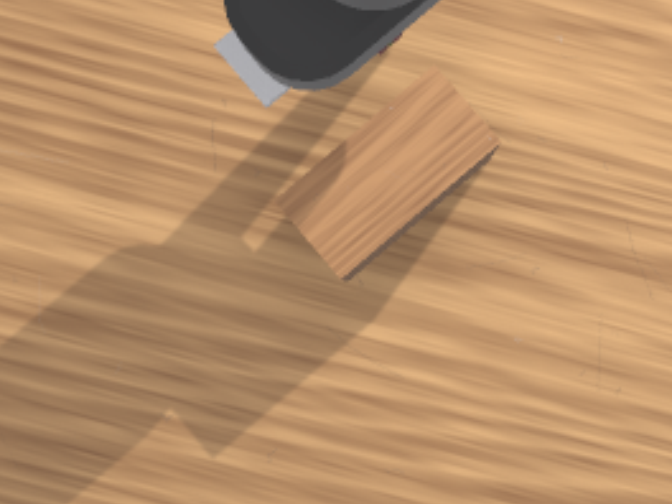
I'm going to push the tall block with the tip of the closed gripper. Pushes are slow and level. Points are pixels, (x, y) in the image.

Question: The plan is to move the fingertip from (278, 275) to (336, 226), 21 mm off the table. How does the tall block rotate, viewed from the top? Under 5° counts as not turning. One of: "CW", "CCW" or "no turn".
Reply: no turn
